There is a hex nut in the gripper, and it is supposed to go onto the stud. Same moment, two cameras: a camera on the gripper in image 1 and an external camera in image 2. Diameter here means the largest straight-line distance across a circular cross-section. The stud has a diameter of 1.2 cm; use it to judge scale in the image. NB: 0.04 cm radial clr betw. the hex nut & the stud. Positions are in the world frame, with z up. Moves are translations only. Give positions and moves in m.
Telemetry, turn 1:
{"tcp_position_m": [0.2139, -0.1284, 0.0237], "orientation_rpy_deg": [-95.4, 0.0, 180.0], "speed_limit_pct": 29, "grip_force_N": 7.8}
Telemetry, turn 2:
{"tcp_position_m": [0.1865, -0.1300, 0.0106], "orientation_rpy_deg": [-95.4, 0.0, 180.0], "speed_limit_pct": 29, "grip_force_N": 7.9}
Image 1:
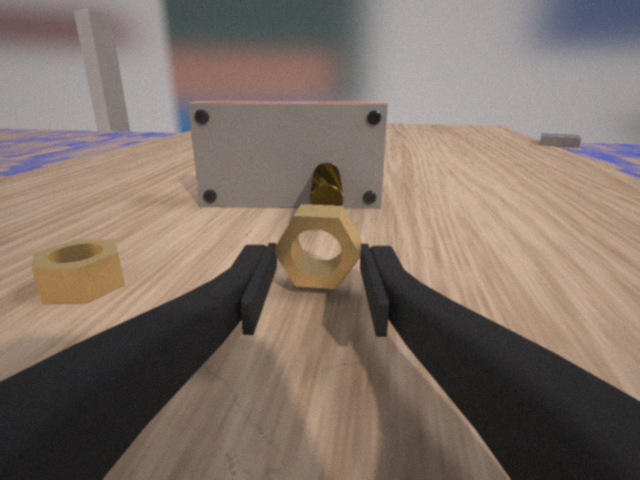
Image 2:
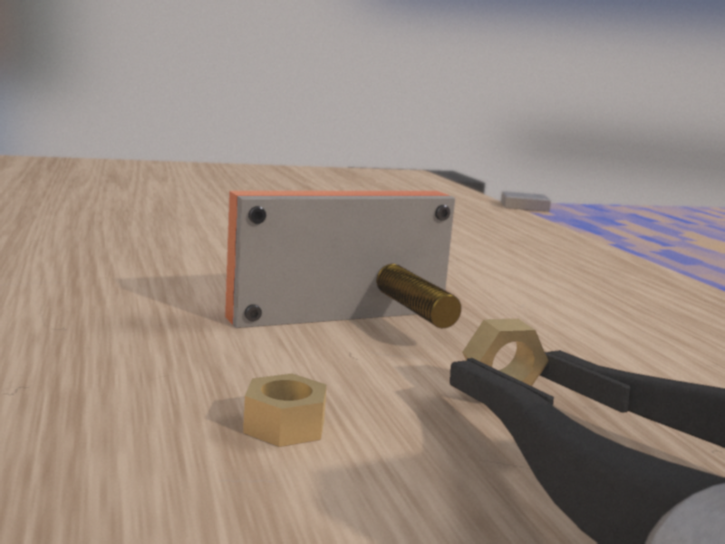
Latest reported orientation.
[-95.4, 0.0, 180.0]
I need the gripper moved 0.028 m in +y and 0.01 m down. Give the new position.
[0.1865, -0.1020, 0.0006]
